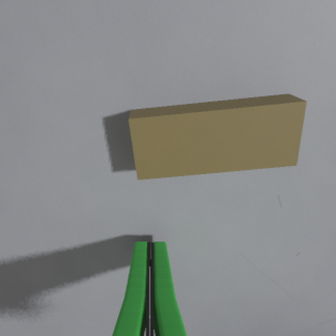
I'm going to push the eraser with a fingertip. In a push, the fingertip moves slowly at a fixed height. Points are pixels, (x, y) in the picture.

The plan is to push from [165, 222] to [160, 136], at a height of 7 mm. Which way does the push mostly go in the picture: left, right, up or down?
up

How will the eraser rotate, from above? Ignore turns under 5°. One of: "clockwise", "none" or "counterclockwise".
clockwise
